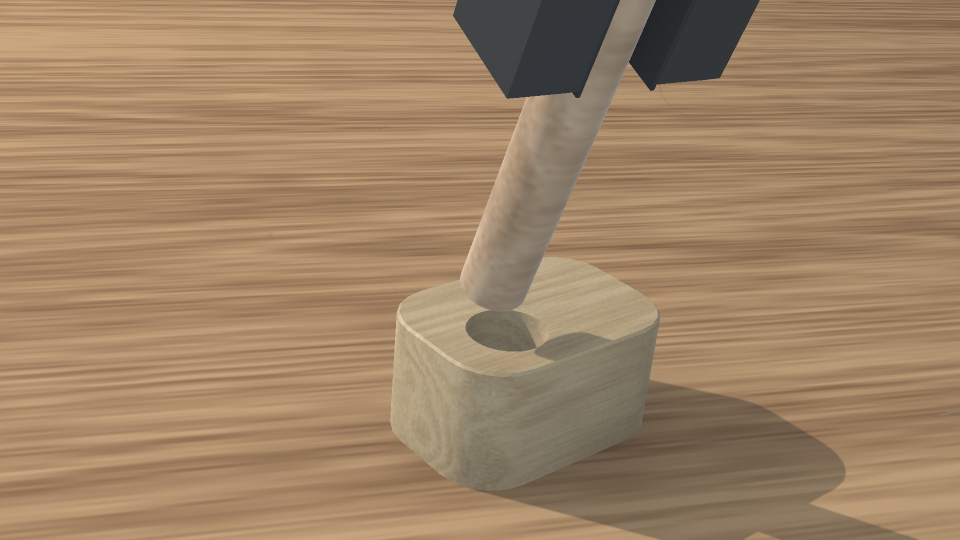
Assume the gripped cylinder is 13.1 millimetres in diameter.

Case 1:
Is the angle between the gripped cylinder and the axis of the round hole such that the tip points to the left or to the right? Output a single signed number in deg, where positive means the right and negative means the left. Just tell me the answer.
-12
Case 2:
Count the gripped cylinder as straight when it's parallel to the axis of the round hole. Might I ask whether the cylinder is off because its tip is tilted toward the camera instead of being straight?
No
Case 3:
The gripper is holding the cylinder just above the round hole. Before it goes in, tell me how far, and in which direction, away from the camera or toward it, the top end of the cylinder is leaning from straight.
19 degrees, toward the camera
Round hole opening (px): (507, 329)
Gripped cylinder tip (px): (493, 285)
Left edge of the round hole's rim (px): (465, 325)
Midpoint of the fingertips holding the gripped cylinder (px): (586, 54)
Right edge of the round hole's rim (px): (548, 334)
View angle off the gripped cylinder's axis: 45°
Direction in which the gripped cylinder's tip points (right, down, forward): [-0.26, 0.66, 0.70]
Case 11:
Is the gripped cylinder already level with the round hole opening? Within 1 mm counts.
No
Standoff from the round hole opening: 9.3 mm
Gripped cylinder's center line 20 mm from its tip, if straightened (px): (503, 188)
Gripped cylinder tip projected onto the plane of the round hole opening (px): (489, 327)
